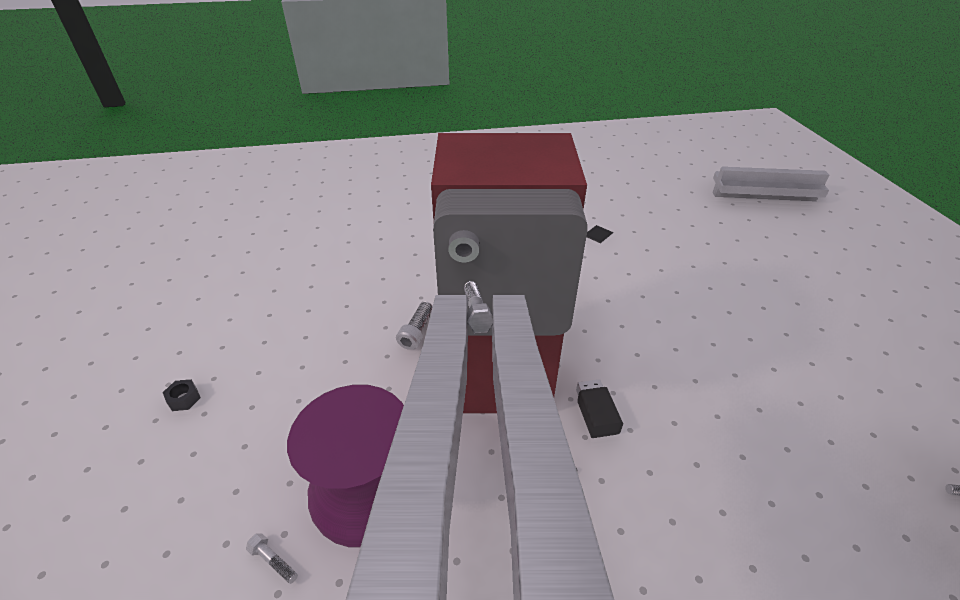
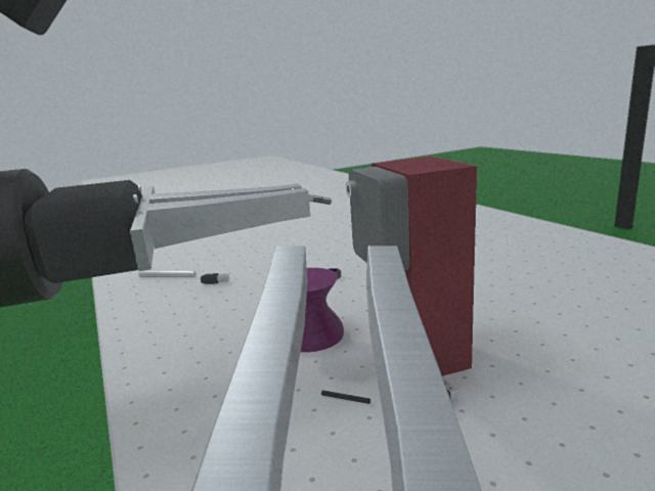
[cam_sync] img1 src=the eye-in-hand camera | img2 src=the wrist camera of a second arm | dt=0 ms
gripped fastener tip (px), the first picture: (470, 287)
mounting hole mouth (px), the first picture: (463, 250)
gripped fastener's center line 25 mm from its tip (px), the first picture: (479, 317)
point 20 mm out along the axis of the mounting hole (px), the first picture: (462, 285)
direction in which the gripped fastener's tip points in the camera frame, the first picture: [-0.13, -0.40, 0.91]
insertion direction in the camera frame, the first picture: [0.00, -0.67, 0.75]
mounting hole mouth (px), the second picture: (348, 189)
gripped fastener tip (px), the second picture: (330, 201)
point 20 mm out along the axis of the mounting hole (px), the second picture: (320, 193)
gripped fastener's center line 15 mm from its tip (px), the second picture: (310, 198)
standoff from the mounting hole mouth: 14.3 mm
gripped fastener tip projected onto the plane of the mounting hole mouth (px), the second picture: (350, 198)
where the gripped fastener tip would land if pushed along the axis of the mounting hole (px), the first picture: (471, 262)
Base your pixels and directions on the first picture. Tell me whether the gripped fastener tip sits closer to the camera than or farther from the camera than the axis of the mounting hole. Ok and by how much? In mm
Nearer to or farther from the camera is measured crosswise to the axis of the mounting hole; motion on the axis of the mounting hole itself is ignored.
farther, 5.8 mm
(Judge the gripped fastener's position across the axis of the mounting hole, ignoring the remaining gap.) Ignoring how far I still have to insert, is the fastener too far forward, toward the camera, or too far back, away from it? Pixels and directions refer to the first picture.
It's too far back.
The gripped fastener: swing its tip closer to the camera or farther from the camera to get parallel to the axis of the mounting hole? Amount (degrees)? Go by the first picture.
closer, 19°
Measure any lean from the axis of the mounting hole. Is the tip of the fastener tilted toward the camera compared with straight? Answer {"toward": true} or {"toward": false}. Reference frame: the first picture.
{"toward": false}
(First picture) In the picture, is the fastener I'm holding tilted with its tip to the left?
Yes
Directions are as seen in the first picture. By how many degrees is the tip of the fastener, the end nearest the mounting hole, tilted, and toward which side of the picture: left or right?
7° to the left
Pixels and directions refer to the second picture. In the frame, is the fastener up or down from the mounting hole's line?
It's down from the line in the frame.
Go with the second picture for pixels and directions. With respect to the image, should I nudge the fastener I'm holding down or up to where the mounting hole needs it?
up
